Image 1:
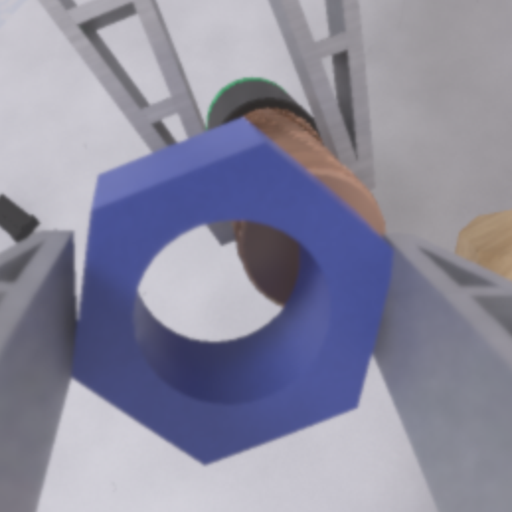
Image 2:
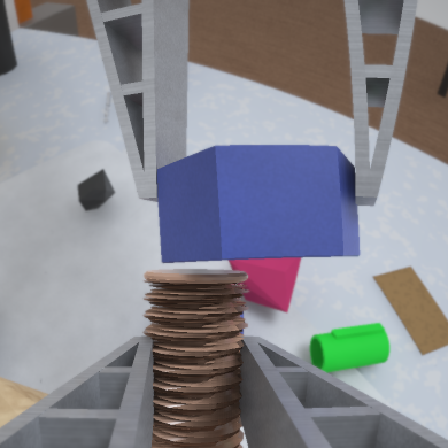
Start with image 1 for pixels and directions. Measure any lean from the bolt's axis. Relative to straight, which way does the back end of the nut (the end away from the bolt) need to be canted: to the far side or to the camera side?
Camera side
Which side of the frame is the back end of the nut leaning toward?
Right
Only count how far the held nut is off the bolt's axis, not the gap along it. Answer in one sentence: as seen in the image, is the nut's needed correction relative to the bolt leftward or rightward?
Its needed correction is rightward.
